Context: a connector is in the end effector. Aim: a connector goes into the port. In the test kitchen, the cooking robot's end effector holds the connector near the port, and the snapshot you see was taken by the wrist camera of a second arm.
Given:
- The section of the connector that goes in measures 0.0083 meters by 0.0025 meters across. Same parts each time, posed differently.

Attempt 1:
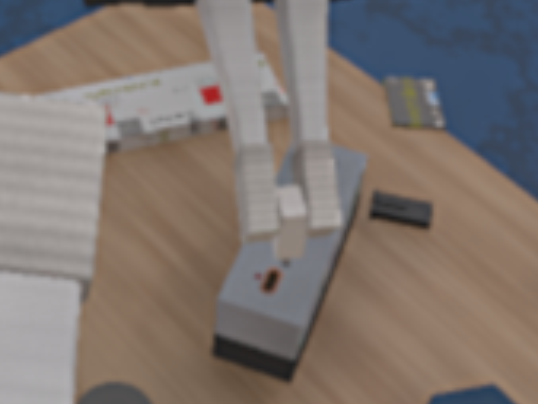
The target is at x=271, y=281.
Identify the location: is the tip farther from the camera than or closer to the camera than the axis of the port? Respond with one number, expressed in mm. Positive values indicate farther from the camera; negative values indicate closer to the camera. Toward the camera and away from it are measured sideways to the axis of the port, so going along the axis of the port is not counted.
1
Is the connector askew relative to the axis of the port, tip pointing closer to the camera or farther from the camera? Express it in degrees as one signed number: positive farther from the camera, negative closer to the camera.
0.1
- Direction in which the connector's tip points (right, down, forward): [0.03, 0.63, 0.77]

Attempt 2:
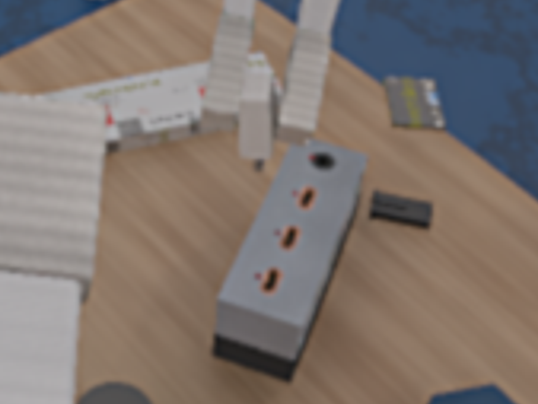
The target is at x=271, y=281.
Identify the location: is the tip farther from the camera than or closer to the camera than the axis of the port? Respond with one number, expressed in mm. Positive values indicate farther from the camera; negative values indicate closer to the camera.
-2
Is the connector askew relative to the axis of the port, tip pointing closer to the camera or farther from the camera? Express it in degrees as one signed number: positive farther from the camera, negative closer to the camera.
-2.9
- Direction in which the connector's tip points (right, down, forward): [0.10, 0.68, 0.73]

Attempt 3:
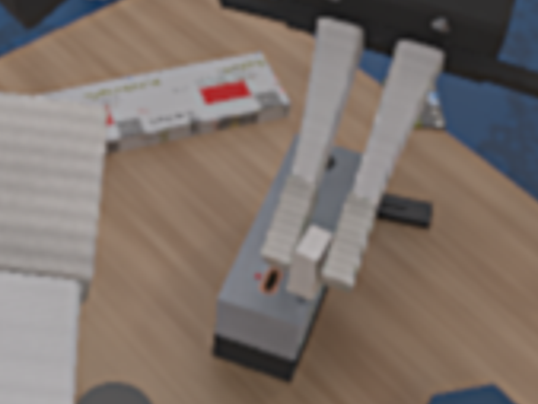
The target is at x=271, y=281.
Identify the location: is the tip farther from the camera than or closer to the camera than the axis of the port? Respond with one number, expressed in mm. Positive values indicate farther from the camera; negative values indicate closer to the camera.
-3
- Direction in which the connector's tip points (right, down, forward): [0.03, 0.63, 0.78]

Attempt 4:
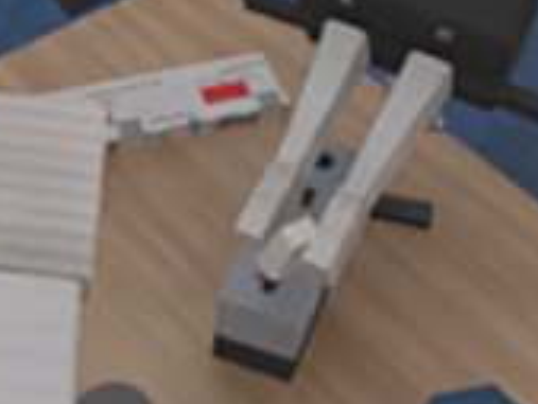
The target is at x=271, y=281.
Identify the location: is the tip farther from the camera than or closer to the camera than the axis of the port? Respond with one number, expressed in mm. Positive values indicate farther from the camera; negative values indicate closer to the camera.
1
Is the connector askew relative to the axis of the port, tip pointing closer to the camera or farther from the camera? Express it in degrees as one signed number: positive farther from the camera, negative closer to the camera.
4.7
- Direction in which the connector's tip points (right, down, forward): [-0.25, 0.50, 0.83]

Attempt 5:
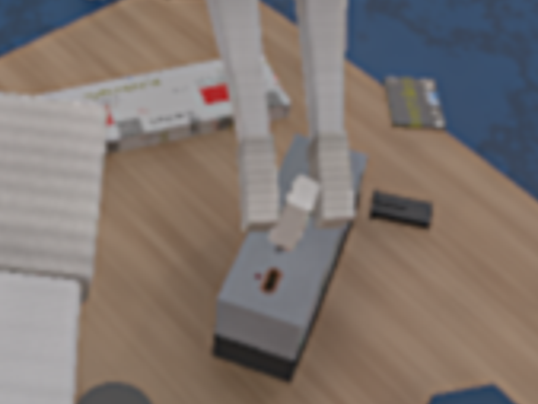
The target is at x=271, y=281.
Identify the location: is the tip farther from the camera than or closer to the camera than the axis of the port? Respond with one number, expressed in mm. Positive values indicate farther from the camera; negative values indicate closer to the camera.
4
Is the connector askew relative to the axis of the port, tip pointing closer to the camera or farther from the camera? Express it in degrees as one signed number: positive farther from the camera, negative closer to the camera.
2.3
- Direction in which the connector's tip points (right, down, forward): [-0.15, 0.56, 0.81]

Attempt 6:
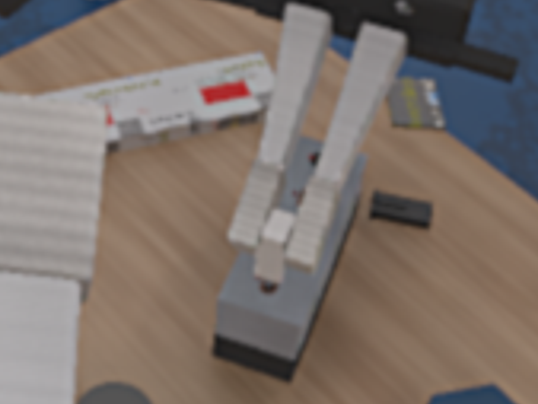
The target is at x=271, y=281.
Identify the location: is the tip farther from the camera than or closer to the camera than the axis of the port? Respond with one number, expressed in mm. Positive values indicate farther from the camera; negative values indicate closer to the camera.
0
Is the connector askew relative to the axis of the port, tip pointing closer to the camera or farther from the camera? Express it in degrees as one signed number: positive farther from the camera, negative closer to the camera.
0.0
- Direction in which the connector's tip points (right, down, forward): [0.01, 0.63, 0.78]

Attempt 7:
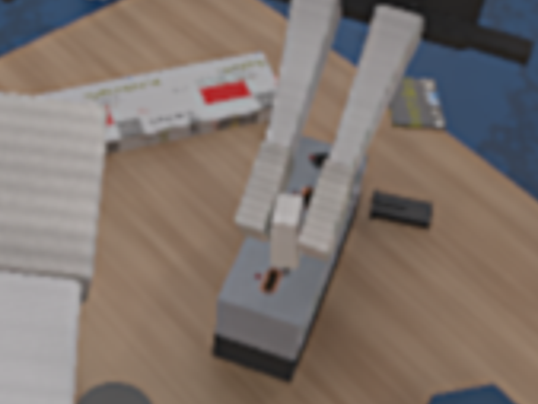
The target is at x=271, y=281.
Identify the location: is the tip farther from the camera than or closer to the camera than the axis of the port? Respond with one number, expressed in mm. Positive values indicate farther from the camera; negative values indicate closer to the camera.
-1
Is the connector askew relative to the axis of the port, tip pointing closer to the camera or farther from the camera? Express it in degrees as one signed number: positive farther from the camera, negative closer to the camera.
-1.1
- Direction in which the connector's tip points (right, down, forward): [0.10, 0.66, 0.75]
